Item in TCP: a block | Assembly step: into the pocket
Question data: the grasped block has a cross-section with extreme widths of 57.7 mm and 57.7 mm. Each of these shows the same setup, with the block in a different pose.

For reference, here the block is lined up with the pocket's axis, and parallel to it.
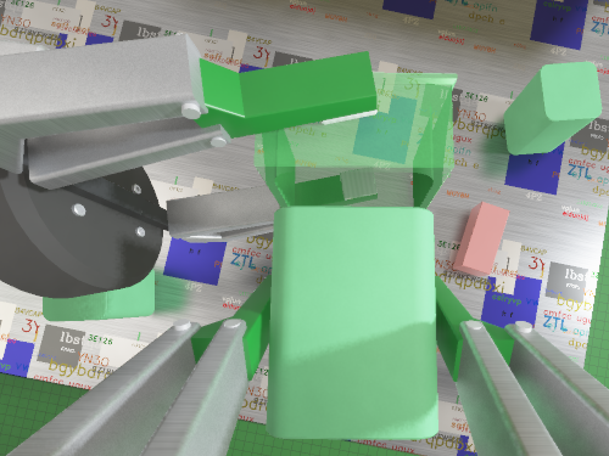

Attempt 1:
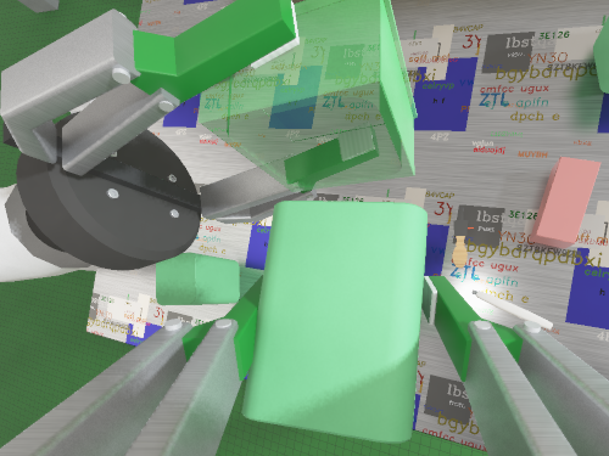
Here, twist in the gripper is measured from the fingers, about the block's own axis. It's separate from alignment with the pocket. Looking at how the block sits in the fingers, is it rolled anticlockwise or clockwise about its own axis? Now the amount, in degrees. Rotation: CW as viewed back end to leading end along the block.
Anticlockwise, 12°

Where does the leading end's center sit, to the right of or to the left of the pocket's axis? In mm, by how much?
Right, 15 mm

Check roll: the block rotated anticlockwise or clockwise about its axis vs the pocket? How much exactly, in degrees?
Clockwise, 7°

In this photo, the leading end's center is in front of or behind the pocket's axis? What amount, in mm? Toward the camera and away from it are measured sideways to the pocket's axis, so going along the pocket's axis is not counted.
Behind, 8 mm

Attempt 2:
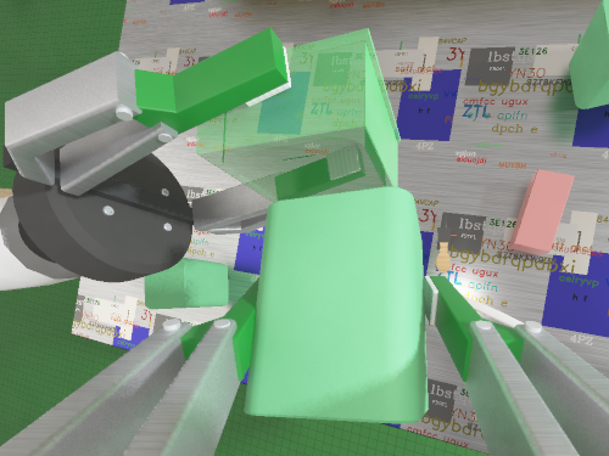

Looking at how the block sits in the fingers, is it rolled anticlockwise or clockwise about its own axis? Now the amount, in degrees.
Anticlockwise, 16°

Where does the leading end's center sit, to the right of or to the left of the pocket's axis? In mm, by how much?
Right, 18 mm

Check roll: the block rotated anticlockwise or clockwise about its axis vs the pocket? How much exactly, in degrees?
Clockwise, 1°

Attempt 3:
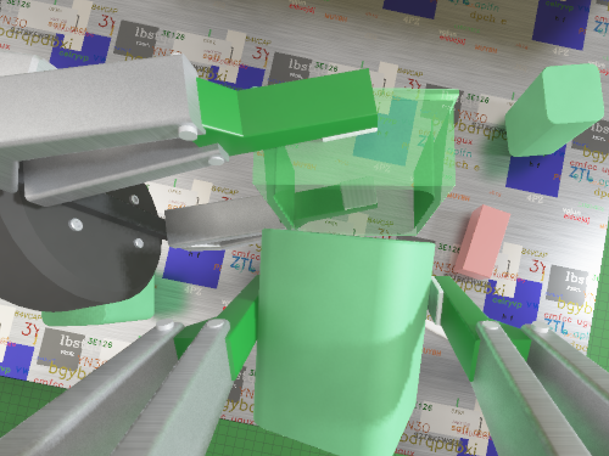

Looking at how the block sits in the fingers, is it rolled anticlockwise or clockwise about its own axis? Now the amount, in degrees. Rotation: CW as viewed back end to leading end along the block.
Anticlockwise, 22°

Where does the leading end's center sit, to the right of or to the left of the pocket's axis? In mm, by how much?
Right, 1 mm

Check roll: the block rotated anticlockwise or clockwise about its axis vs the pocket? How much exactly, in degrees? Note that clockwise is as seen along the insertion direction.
Anticlockwise, 22°

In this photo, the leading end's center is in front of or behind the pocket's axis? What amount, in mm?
In front, 5 mm

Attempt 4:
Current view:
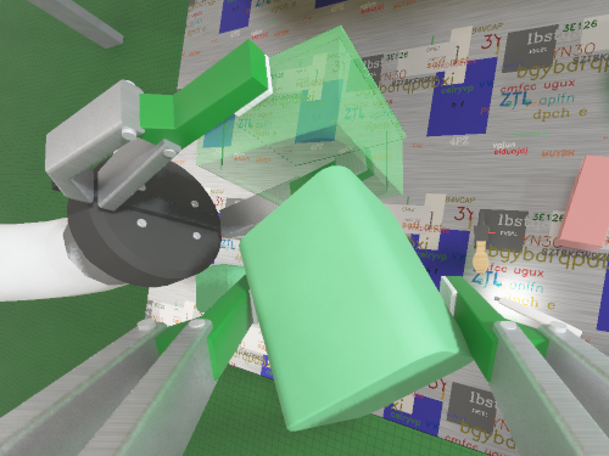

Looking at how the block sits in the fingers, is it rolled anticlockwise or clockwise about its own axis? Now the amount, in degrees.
Anticlockwise, 33°

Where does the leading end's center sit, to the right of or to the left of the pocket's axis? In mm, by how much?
Right, 6 mm

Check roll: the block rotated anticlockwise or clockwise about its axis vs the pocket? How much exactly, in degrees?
Anticlockwise, 2°

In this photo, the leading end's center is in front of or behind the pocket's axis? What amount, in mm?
Behind, 4 mm

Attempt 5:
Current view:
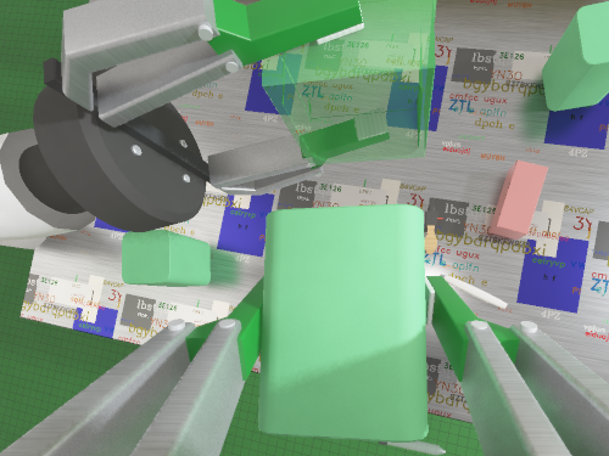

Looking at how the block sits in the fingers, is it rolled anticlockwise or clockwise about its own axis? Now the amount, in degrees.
Anticlockwise, 9°

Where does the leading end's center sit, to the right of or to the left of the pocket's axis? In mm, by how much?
Left, 2 mm

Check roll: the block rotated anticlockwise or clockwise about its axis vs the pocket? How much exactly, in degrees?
0°

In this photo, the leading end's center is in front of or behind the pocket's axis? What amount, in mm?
In front, 9 mm
